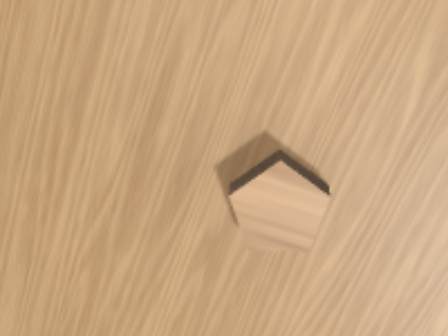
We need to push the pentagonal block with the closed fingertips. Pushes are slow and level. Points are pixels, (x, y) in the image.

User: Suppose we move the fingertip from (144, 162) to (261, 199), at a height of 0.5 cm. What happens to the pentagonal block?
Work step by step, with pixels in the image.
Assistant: In the image, it goes mostly right.
The center of mass is at (279, 205).
The push's line passes through the center of mass.
Pushing right, through the center of mass, slides it with almost no turn.
Answer: It slides along with almost no turn.
